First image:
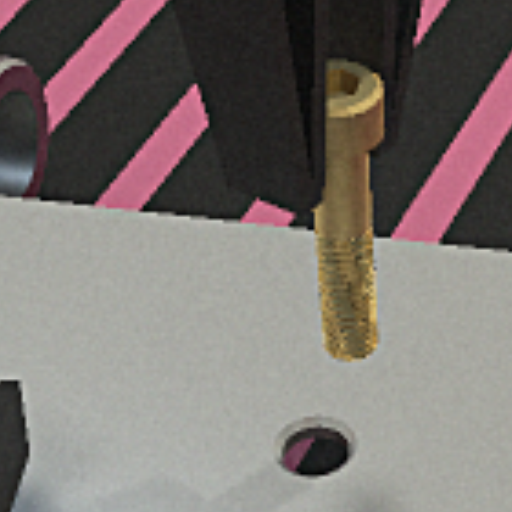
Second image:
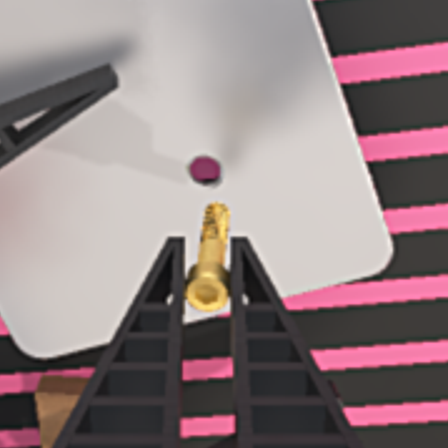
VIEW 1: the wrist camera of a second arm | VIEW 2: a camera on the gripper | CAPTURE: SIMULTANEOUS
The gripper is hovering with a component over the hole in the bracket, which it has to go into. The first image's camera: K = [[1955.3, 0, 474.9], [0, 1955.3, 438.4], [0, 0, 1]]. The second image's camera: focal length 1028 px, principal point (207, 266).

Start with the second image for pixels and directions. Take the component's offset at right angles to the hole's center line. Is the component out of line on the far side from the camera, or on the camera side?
On the far side from the camera, 1.6 mm.
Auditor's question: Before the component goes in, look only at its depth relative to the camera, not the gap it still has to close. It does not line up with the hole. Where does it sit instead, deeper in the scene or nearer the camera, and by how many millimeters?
Deeper in the scene, 1.6 mm
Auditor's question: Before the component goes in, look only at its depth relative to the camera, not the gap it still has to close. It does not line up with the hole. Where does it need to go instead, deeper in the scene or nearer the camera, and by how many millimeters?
Nearer the camera, 1.6 mm
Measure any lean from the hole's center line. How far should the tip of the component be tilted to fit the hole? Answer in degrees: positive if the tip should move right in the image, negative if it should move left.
+2.5°
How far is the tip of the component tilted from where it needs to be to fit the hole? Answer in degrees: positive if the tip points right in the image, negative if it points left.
-2.5°
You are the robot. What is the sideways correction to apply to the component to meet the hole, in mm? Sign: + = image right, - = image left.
-4.2 mm
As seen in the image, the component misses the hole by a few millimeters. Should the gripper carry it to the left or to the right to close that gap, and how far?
To the left, 4.2 mm
